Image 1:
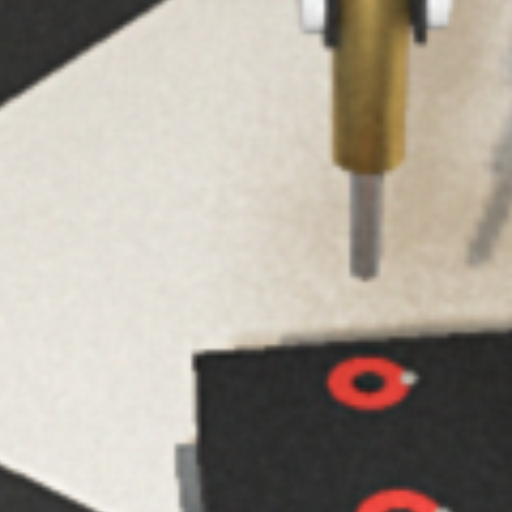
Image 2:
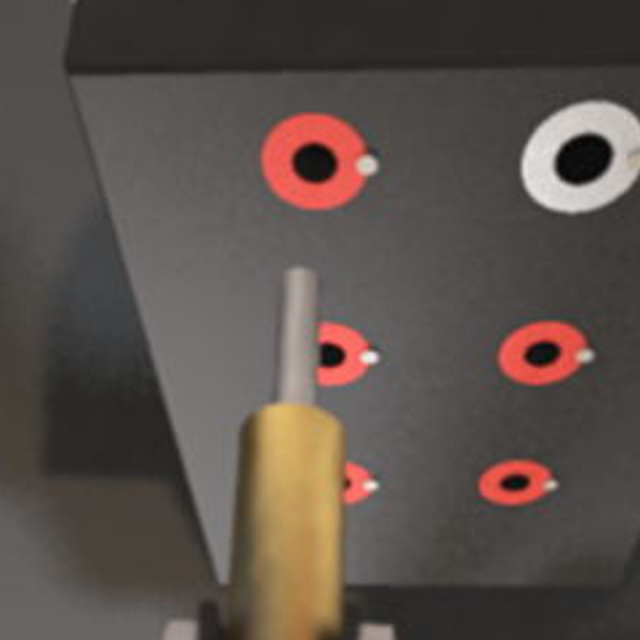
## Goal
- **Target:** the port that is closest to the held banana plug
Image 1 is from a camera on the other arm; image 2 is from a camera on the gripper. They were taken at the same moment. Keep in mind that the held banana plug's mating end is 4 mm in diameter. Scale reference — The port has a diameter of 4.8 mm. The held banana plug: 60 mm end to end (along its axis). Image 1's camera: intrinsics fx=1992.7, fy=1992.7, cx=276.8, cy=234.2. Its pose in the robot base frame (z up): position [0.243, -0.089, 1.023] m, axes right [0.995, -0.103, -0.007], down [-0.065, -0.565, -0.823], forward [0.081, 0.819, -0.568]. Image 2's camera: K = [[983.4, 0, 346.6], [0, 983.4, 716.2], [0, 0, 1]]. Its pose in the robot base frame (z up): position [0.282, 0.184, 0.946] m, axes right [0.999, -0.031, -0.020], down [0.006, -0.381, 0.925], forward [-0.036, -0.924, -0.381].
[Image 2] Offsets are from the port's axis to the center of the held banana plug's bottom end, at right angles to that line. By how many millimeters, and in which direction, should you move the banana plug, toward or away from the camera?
1 mm away from the camera
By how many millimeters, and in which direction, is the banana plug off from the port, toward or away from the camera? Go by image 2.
1 mm toward the camera
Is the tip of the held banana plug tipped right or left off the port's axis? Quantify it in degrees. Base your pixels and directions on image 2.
0 degrees
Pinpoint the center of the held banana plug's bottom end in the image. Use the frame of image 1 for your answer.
(364, 274)
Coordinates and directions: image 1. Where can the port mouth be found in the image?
(368, 382)
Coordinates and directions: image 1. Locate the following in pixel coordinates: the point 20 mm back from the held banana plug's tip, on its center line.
(367, 141)
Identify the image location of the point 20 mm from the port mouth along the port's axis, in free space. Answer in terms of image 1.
(371, 258)
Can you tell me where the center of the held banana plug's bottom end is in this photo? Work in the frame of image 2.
(300, 280)
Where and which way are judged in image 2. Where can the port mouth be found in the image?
(314, 163)
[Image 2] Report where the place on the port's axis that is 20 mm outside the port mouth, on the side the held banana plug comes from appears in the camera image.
(307, 317)
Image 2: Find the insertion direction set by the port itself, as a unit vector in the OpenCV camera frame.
[0.02, -0.92, 0.38]
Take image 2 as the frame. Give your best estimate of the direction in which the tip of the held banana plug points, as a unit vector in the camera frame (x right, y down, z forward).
[0.02, -0.92, 0.38]
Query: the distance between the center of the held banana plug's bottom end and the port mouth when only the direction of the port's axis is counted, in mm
17
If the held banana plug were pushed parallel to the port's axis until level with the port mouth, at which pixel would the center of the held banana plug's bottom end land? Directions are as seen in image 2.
(307, 152)
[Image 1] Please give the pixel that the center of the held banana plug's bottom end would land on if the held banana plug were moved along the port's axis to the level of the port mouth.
(362, 377)
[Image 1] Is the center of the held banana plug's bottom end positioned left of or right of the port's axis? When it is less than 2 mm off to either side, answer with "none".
none
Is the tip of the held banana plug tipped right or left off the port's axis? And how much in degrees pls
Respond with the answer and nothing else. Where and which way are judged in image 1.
0 degrees
